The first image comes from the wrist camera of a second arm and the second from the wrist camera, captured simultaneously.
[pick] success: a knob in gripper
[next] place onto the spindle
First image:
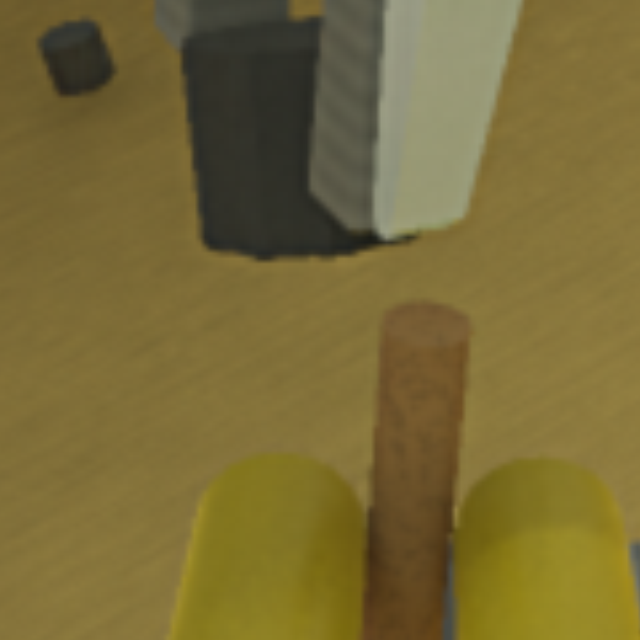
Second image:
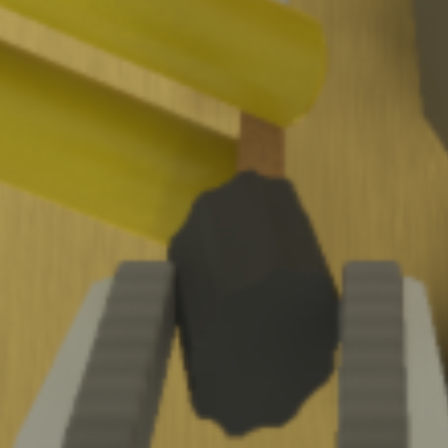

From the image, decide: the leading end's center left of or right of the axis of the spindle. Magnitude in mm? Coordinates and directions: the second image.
left, 2.3 mm
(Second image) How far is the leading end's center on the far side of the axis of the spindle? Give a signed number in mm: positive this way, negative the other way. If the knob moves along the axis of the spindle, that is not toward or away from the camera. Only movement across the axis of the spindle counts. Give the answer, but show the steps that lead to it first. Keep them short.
The second image: leading end at x=237, y=241, spindle at x=257, y=250
The first image: leading end at x=318, y=231, spindle at x=426, y=324
Let g be the gap along the axis, d the offset away from the second image's camera, and s the offset to the right in the second image
s ≈ -2.3 mm
In the second image it looks -0.8 mm out along the axis: 0.65 g + 0.76 d + 0.01 s = -0.8
In the first image it looks -7.8 mm across the axis (right is positive): 0.87 d - 0.5 s = -7.8
Solving: g = 10.8 mm, d = -10.3 mm
Answer: -10.3
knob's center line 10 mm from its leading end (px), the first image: x=305, y=85
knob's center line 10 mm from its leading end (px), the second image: x=260, y=320
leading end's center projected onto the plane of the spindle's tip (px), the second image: x=242, y=167
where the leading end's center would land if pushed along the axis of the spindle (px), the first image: x=312, y=366
